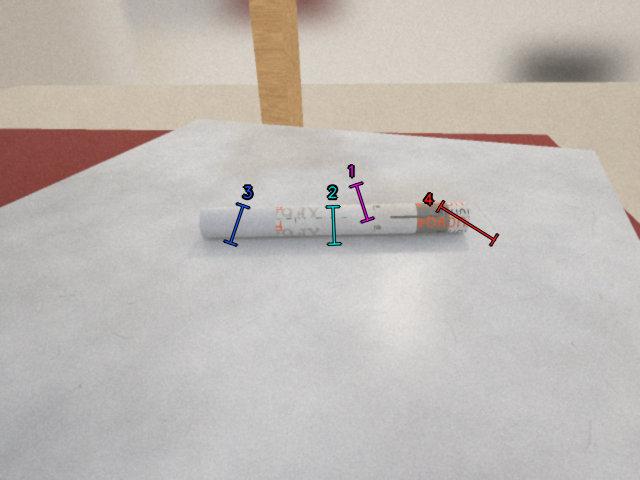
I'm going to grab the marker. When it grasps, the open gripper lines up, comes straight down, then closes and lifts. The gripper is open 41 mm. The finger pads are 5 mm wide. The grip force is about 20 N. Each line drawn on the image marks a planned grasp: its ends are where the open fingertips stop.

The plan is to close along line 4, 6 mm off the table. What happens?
A finger catches its edge, and pushes it aside.
